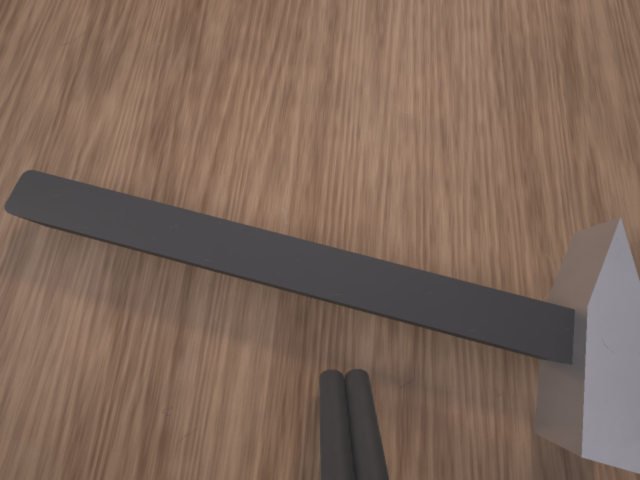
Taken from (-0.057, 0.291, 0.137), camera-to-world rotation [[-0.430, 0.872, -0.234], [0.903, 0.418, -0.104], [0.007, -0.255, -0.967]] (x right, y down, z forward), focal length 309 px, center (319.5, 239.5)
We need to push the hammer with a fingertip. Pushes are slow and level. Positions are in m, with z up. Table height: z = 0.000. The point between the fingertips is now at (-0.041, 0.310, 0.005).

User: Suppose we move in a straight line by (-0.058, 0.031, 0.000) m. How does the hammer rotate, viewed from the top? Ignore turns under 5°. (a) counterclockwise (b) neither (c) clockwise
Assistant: c

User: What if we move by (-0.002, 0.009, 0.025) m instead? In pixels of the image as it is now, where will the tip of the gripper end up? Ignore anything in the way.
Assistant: (378, 400)

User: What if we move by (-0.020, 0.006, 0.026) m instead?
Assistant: (393, 343)

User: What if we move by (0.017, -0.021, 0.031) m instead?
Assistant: (262, 423)

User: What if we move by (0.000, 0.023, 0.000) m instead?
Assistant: (397, 408)
